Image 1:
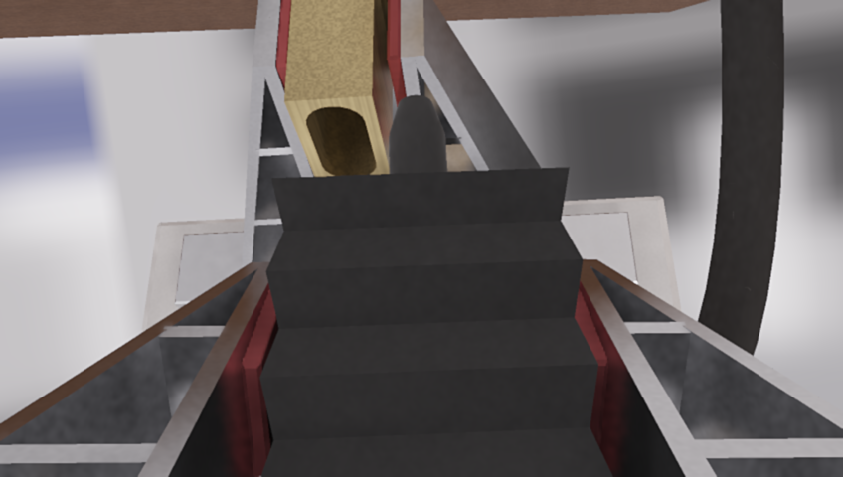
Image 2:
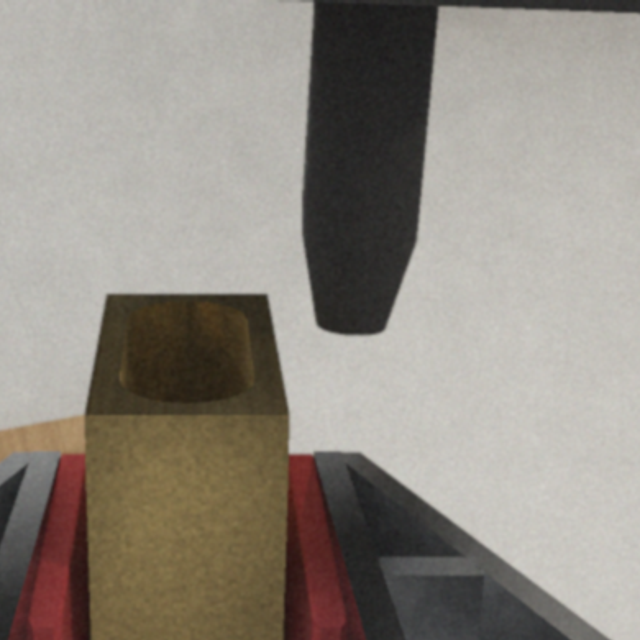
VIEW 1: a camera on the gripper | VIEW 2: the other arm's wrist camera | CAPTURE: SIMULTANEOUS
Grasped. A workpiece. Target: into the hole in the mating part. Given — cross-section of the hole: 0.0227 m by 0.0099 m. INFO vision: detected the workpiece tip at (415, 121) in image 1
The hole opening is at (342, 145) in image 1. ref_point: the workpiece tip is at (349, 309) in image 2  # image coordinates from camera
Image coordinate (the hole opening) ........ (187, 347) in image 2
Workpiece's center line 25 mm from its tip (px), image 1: (421, 258)
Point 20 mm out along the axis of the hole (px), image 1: (338, 249)
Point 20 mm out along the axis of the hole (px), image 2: (187, 85)
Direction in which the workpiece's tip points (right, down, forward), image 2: [-0.03, 0.94, 0.35]
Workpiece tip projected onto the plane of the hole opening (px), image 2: (348, 318)
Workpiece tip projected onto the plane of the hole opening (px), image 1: (415, 117)
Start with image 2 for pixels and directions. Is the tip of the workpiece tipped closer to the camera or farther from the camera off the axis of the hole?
Closer
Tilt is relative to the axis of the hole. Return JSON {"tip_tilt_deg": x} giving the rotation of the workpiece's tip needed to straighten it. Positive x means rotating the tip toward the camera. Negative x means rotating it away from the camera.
{"tip_tilt_deg": -1.6}
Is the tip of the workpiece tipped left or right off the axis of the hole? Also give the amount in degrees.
1.6° left
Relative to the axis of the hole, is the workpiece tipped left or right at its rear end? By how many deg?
1.6° right
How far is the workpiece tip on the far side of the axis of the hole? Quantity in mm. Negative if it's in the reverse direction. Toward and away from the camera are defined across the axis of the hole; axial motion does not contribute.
8
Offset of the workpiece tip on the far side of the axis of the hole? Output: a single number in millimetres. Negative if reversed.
8
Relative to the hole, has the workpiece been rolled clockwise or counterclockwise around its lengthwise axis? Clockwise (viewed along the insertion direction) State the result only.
Clockwise
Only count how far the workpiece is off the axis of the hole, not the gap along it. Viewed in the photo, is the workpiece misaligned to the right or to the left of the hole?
Right
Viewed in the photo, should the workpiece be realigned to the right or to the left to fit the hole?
Left
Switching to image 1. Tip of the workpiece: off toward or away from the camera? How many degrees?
Away, 1.8°
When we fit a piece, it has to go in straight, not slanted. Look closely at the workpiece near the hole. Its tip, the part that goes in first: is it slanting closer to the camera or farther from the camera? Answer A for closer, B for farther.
B
